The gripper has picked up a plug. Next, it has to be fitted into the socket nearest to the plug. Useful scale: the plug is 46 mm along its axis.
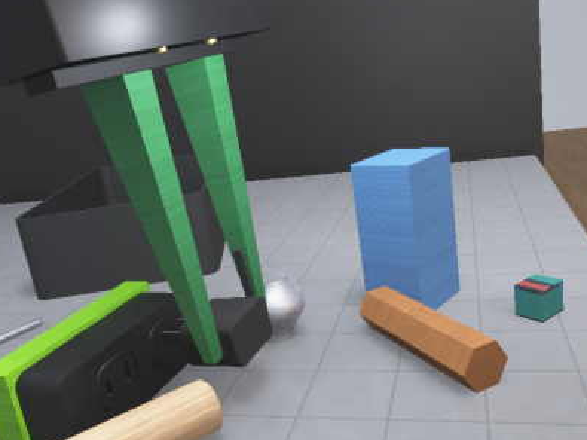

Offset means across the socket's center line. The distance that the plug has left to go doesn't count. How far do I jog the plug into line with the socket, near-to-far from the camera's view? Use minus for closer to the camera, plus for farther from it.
+2.5 mm

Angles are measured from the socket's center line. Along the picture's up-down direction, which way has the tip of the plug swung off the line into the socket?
Downward

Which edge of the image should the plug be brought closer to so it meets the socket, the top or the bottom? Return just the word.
bottom

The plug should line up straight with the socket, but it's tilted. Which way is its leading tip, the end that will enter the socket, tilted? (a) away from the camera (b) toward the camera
a

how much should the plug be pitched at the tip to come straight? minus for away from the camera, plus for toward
+6°
